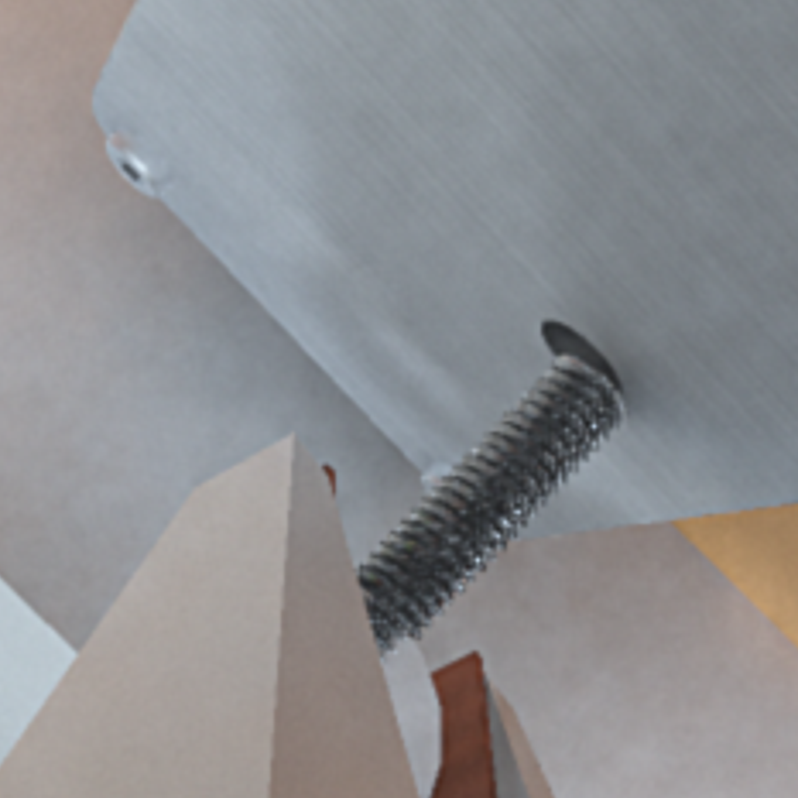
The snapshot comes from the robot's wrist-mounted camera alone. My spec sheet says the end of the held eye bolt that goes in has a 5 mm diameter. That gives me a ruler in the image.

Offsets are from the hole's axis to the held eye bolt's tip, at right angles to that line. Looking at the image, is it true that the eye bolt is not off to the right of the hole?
No
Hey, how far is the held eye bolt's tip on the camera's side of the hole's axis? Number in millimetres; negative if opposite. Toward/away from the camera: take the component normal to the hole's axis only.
-1.1
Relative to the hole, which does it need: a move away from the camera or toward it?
toward
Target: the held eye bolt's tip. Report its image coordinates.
(594, 386)
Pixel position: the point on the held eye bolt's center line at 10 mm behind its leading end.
(465, 521)
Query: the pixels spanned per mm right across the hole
19.4
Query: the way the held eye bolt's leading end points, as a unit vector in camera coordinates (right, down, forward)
[0.68, -0.70, 0.21]
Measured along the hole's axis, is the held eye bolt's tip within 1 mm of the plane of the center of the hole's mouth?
Yes
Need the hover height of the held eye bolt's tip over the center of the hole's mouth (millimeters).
0.2 mm
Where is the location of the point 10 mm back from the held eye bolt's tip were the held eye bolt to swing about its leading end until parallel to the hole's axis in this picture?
(465, 520)
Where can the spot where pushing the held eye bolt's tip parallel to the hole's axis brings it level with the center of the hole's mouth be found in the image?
(596, 384)
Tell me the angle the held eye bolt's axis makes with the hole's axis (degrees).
0 degrees
